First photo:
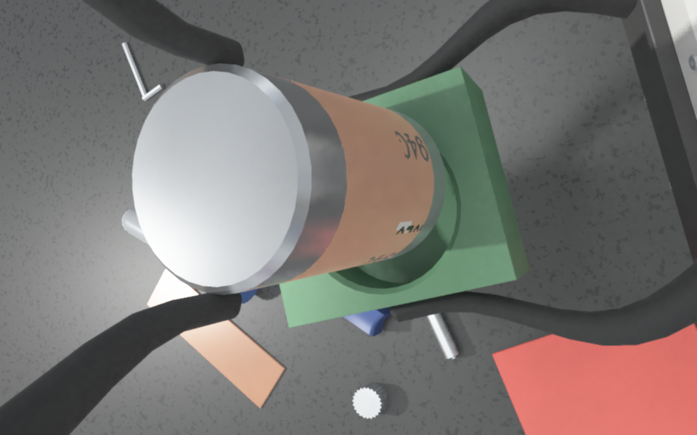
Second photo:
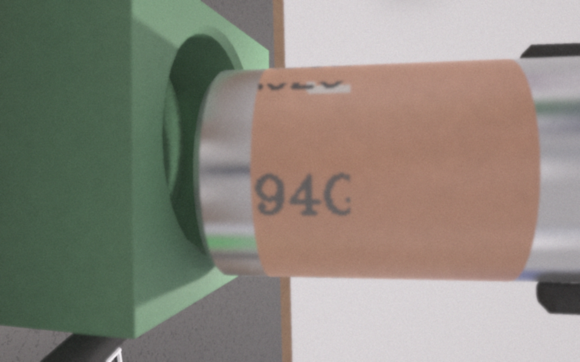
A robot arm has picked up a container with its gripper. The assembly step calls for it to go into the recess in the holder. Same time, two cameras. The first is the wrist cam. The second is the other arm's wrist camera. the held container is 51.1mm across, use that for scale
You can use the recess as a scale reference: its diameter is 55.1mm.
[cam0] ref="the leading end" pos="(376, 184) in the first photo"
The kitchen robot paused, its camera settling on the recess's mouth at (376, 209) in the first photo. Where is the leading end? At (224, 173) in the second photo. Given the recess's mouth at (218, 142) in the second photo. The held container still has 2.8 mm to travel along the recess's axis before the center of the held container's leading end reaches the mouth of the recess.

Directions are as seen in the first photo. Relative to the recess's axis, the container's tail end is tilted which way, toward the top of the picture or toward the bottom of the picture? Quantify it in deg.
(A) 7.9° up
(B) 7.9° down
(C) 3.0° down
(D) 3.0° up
C
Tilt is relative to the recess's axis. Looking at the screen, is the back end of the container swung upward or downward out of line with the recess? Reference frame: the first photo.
downward
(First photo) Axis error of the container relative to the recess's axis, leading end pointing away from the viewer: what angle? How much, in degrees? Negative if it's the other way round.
-5.8
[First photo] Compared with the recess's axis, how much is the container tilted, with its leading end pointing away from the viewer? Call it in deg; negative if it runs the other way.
-5.8
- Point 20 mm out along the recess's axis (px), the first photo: (355, 208)
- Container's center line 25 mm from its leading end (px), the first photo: (340, 183)
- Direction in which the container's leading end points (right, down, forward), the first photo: [0.48, -0.03, 0.88]
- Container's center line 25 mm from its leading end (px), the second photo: (322, 172)
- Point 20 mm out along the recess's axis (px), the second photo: (292, 141)
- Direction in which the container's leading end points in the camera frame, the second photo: [-0.99, 0.01, 0.15]
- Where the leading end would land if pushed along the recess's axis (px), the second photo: (214, 173)
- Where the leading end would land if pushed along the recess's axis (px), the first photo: (379, 185)
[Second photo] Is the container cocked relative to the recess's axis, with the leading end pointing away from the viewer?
No
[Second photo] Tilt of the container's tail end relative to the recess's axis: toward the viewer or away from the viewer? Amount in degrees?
6.5° away
